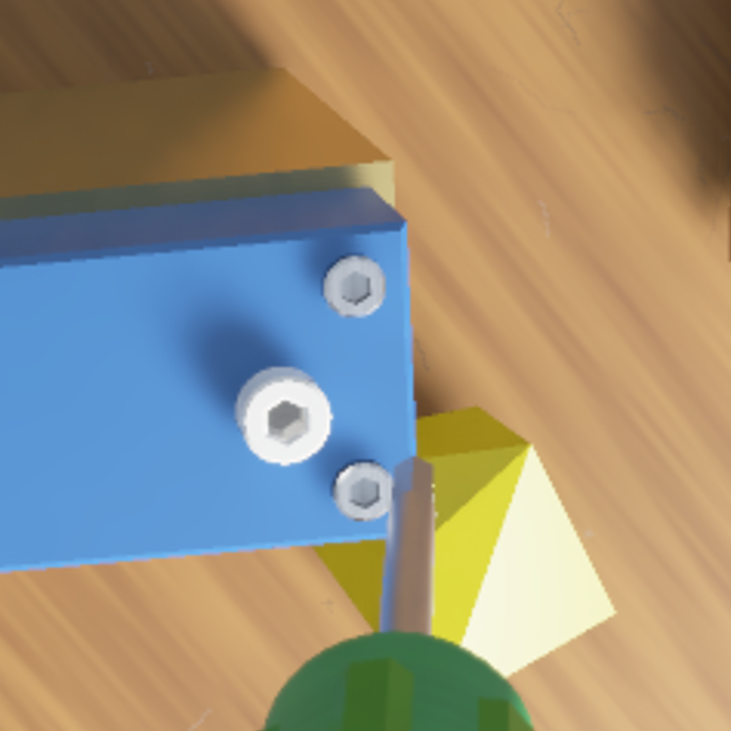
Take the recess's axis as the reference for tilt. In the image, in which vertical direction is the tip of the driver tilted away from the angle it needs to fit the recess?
Up

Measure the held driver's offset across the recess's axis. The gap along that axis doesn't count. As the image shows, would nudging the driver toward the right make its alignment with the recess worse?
Yes

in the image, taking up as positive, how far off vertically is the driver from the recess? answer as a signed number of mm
+4.1 mm

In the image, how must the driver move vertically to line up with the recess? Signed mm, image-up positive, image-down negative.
-4.1 mm

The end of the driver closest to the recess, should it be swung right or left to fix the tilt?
It should be swung left.
